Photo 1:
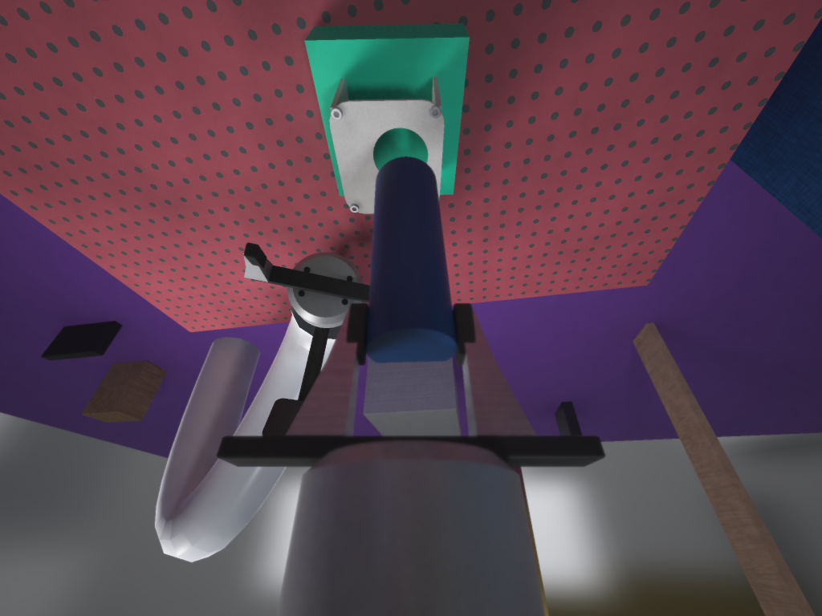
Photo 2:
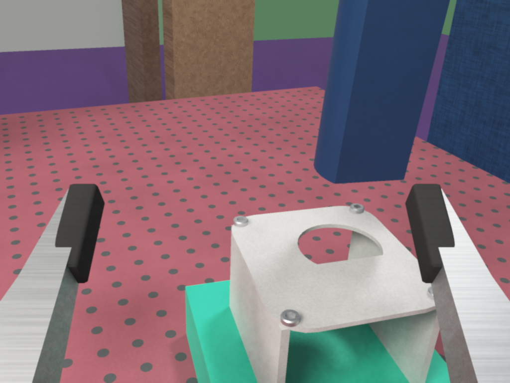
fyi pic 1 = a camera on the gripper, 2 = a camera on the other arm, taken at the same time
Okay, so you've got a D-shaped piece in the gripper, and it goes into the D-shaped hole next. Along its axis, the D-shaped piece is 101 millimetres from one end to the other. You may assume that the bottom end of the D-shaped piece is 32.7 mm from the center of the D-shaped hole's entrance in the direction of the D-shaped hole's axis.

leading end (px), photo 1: [406, 185]
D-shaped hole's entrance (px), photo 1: [400, 156]
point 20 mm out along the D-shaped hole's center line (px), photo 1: [400, 174]
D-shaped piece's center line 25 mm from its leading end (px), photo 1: [407, 215]
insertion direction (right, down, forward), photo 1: [0.00, -0.80, 0.60]
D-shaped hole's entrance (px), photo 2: [339, 245]
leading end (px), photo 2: [358, 169]
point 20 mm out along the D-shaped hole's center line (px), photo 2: [346, 201]
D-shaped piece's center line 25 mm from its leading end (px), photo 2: [371, 105]
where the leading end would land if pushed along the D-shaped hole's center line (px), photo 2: [347, 243]
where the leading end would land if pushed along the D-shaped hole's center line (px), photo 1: [406, 155]

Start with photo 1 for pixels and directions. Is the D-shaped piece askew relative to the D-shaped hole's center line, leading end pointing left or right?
left

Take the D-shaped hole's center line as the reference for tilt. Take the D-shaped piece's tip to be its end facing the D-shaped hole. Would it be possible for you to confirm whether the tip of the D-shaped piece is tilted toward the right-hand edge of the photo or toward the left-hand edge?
It is tilted toward the left-hand edge.

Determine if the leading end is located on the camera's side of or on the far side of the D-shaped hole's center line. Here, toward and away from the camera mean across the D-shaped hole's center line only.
camera's side

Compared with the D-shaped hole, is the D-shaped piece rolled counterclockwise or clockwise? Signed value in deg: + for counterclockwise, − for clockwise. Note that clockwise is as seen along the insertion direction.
-1

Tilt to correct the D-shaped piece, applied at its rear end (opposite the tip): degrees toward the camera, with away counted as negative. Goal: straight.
2°

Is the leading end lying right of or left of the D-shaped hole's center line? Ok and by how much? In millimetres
3.6 mm right

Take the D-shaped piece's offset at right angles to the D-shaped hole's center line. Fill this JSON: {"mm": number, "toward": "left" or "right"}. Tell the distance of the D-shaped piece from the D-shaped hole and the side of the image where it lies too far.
{"mm": 3.6, "toward": "right"}
